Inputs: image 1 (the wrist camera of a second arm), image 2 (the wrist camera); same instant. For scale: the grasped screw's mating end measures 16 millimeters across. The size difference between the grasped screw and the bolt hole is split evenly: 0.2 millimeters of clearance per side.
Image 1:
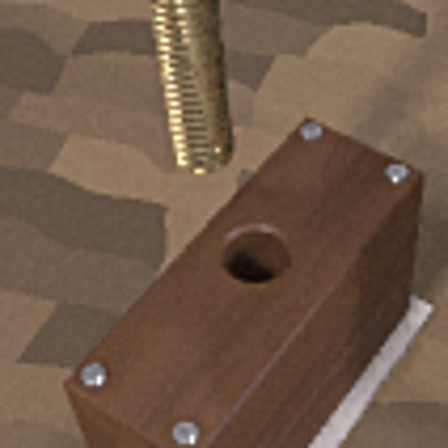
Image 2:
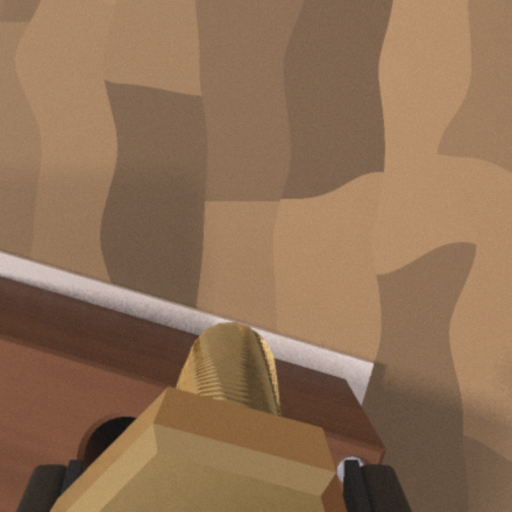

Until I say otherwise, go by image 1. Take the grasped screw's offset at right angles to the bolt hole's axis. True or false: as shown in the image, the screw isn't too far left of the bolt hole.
False
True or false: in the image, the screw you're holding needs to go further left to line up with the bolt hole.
False
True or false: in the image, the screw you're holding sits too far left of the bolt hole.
True
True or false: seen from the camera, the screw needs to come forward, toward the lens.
True
